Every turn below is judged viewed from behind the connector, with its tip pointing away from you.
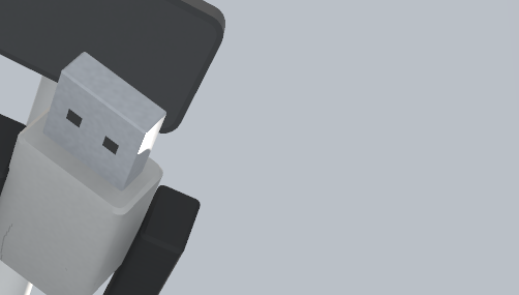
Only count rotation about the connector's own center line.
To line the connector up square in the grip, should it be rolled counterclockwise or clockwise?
clockwise
